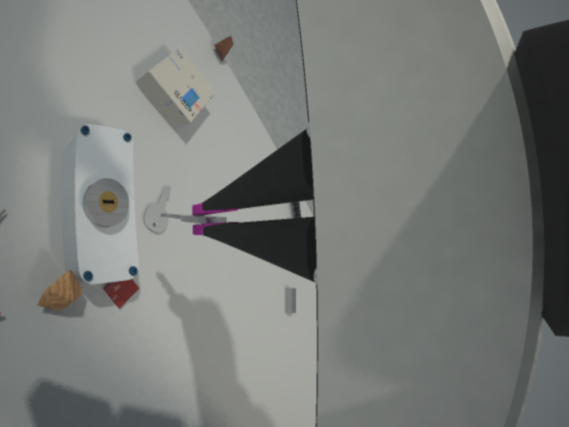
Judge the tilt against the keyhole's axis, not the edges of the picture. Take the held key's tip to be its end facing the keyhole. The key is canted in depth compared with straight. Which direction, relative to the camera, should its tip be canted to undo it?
Toward the camera
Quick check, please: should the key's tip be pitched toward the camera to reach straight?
Yes
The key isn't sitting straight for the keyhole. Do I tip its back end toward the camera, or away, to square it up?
Away
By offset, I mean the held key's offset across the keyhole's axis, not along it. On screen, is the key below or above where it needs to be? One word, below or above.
below
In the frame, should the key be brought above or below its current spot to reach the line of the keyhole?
Above
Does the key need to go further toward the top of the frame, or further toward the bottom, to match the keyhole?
Further toward the top
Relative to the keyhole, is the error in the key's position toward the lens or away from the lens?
Away from the lens
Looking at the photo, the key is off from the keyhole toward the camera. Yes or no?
No
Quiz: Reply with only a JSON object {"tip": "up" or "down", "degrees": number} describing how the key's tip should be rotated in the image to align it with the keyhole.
{"tip": "down", "degrees": 11}
